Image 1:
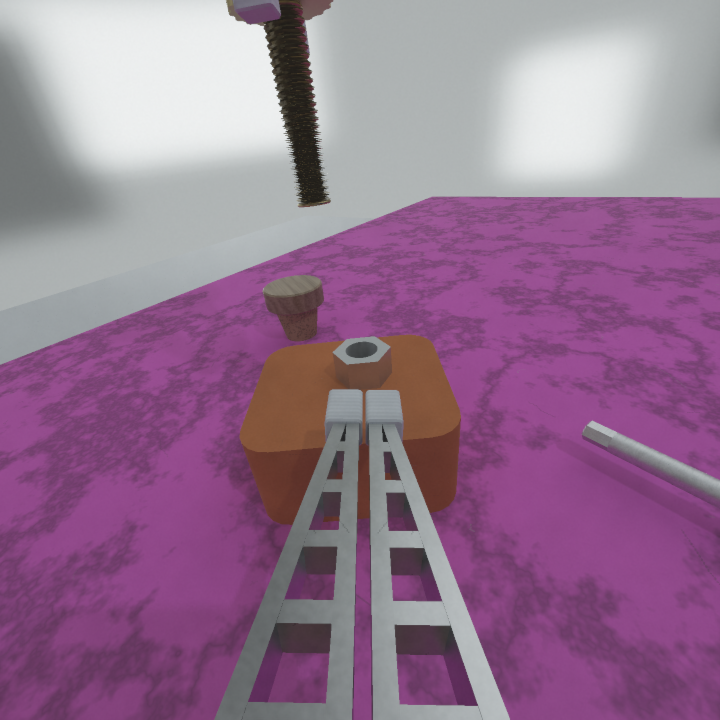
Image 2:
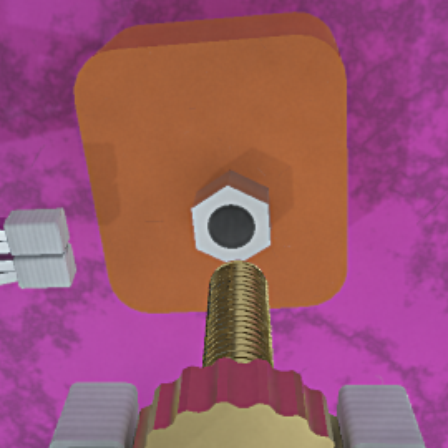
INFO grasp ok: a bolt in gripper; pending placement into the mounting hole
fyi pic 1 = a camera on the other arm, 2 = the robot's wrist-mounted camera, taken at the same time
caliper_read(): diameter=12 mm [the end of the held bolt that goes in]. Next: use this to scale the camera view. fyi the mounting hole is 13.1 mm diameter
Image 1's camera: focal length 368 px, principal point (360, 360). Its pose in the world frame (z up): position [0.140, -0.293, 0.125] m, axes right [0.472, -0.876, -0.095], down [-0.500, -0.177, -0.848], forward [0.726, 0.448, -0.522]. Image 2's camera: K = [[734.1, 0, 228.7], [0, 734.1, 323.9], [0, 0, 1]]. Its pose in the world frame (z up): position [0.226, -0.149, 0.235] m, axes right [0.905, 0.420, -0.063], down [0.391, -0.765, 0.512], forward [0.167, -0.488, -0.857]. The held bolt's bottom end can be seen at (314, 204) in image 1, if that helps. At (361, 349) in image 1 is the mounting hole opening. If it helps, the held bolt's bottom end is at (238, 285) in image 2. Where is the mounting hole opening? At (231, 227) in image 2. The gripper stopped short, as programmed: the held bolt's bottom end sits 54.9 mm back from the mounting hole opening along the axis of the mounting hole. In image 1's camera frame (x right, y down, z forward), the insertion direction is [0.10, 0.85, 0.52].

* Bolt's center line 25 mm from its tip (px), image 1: (299, 117)
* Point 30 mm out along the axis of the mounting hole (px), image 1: (353, 277)
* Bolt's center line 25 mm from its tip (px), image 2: (237, 350)
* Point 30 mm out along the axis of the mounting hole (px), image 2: (223, 277)
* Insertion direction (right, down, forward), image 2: [0.06, -0.51, 0.86]
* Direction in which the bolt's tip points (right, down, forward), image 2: [0.01, -0.49, 0.87]
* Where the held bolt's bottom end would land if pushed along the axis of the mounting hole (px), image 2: (249, 188)
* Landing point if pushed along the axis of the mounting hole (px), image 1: (335, 345)
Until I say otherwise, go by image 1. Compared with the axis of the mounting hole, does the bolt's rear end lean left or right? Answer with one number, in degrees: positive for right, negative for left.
-1
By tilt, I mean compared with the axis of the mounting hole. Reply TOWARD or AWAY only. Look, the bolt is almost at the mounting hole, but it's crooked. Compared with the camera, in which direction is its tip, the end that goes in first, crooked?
TOWARD
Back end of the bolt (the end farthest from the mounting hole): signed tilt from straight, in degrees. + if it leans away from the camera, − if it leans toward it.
3°
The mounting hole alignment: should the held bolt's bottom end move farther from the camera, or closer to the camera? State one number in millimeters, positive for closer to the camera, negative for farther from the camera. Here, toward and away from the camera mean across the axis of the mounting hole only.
6
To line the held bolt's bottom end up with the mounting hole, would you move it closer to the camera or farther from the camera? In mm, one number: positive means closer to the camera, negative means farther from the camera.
6
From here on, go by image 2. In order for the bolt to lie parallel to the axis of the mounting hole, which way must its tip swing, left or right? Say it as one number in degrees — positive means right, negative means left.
3
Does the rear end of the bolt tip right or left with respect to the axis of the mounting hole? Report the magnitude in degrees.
3 degrees right
